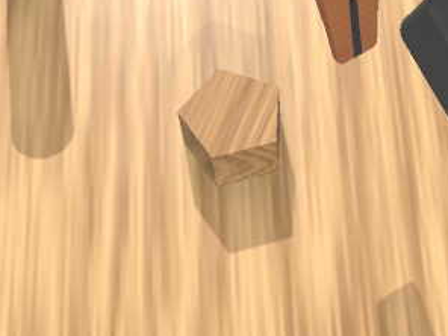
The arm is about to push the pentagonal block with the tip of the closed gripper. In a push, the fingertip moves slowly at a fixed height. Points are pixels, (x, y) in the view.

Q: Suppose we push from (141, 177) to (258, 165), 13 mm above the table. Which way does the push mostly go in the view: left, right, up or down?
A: right

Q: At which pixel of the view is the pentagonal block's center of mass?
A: (234, 128)

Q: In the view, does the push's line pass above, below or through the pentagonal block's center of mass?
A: Below it

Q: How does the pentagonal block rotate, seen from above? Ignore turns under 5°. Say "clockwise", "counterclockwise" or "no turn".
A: counterclockwise
